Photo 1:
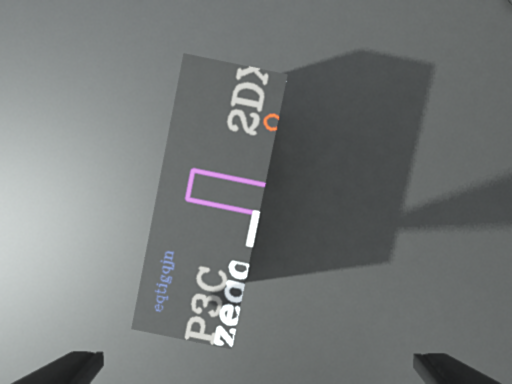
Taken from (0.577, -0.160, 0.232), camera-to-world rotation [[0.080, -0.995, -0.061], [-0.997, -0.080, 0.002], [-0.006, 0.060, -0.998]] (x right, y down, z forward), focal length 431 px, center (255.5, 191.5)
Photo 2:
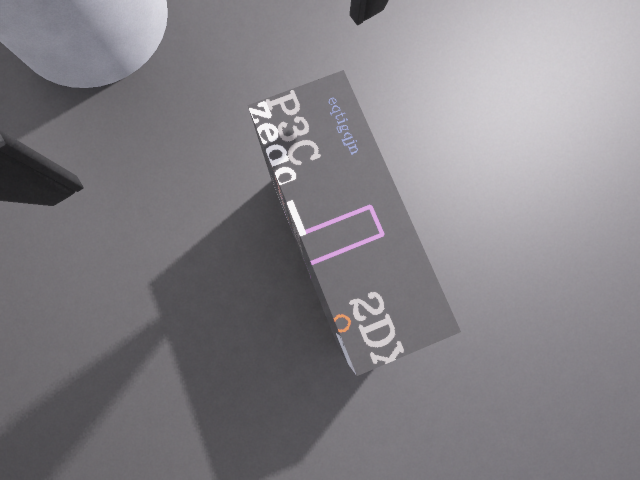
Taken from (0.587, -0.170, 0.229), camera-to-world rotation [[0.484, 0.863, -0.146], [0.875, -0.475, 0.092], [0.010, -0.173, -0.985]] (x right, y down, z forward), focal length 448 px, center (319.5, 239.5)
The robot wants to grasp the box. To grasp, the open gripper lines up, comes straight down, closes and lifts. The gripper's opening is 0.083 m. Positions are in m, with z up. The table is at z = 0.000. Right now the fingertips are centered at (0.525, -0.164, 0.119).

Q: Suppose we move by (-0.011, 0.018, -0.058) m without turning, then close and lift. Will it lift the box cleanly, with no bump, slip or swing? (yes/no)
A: no

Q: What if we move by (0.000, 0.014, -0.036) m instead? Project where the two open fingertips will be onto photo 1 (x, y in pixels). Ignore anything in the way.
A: (101, 309) and (336, 311)
